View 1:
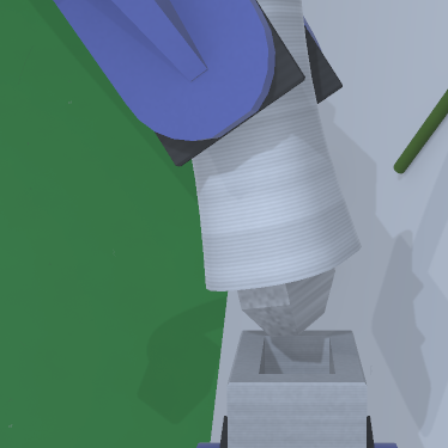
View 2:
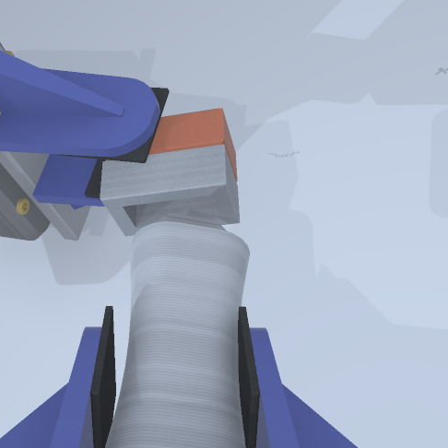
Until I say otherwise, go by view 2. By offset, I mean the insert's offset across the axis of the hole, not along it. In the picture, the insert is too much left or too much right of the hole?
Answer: Too much right
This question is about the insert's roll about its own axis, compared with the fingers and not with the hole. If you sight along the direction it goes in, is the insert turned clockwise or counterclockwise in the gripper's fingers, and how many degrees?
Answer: Clockwise, 10 degrees
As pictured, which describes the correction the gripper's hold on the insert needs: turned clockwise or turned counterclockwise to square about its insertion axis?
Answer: It needs to be turned counterclockwise.
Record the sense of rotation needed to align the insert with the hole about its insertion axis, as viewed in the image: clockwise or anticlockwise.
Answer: anticlockwise
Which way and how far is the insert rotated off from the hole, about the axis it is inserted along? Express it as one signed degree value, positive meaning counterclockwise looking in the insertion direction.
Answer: -24°
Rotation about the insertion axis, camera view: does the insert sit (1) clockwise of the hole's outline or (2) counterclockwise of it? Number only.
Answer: 1
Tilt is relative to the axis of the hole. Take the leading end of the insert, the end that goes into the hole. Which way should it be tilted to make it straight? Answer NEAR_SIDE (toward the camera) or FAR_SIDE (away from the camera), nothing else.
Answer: NEAR_SIDE
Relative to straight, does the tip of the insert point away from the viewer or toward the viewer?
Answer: away
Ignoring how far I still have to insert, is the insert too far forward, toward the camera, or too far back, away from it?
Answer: It's too far forward.
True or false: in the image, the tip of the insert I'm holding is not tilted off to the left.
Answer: True
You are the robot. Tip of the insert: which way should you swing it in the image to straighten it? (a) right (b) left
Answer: b
